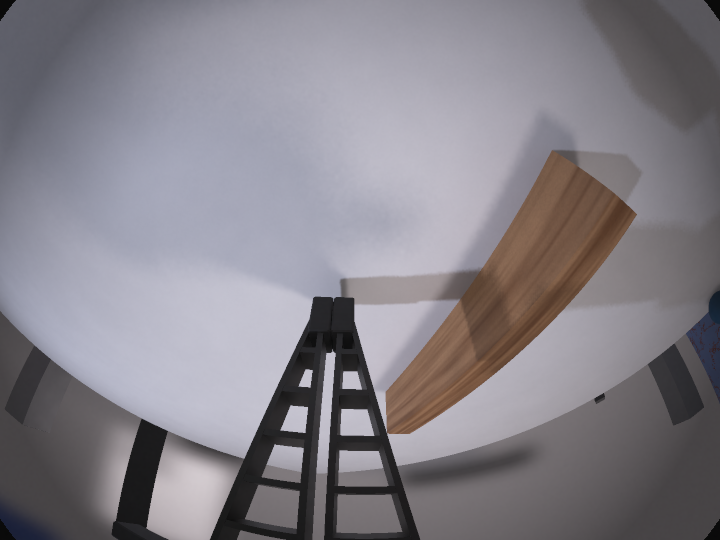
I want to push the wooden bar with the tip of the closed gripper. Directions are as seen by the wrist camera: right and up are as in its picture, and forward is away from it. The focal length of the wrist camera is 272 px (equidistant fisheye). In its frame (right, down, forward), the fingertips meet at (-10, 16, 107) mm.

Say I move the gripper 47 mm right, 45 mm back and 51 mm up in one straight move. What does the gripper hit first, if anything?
Nothing

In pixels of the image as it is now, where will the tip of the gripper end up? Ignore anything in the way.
(495, 138)

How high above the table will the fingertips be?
9 mm
